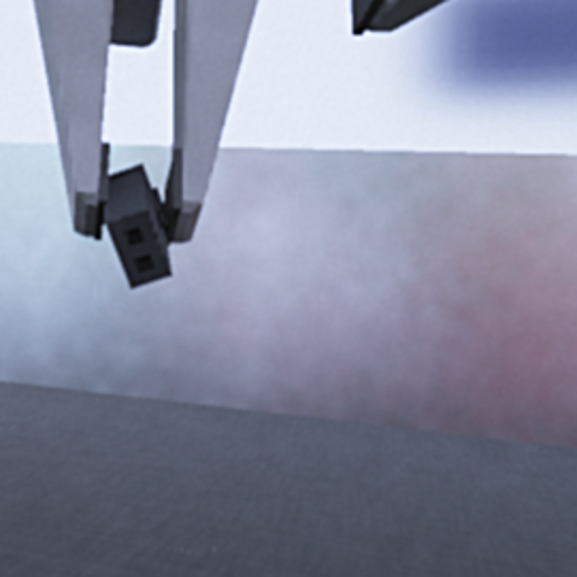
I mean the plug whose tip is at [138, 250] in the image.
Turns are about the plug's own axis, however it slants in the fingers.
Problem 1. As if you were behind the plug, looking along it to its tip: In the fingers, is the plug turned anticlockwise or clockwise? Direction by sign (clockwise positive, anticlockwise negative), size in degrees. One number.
25
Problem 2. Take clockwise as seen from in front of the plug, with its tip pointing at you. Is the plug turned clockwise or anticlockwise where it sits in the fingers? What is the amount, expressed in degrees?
25 degrees anticlockwise
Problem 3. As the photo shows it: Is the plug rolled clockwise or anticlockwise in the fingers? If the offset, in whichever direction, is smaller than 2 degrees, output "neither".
Anticlockwise
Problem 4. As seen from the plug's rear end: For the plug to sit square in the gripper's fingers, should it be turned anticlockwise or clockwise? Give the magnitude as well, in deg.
25 degrees anticlockwise
